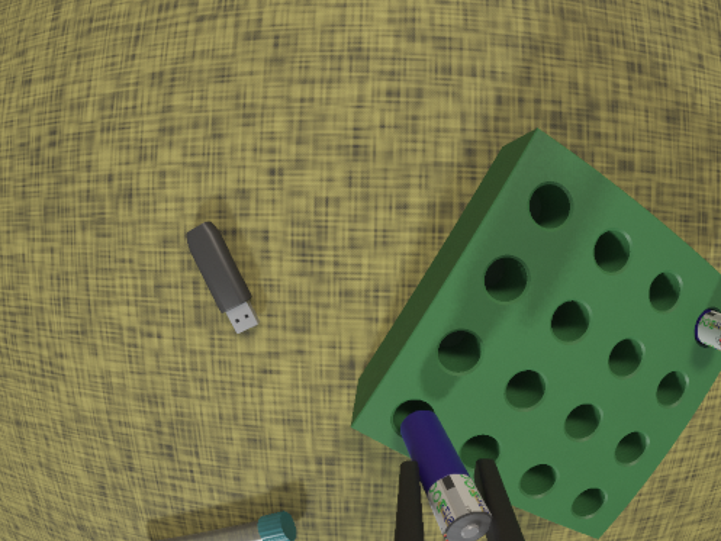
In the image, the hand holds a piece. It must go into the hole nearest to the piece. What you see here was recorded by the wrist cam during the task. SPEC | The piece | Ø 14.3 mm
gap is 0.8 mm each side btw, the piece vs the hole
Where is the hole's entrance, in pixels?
(414, 419)

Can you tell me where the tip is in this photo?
(419, 425)

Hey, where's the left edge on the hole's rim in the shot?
(393, 422)

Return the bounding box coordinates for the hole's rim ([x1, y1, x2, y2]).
[393, 400, 435, 437]

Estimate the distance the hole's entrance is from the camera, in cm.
17.6 cm

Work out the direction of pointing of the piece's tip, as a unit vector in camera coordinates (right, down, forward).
[-0.21, -0.28, 0.93]

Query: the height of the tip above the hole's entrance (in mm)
9.6 mm

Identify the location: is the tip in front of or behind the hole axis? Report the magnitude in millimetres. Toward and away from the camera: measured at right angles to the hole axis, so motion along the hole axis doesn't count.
In front, 1.9 mm

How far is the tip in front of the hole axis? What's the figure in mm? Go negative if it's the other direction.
1.9

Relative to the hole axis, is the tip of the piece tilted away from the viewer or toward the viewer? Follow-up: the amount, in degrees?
Toward, 12.5°

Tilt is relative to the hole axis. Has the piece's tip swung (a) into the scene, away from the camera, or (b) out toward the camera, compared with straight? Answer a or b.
b

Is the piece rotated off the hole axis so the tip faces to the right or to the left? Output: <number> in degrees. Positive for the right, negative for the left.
-10.5
